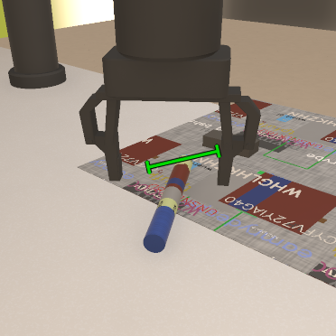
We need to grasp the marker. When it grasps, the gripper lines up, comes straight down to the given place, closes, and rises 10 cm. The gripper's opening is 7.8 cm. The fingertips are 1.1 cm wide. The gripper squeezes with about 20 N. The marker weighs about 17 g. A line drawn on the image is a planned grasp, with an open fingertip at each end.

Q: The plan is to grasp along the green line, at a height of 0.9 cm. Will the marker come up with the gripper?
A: No.
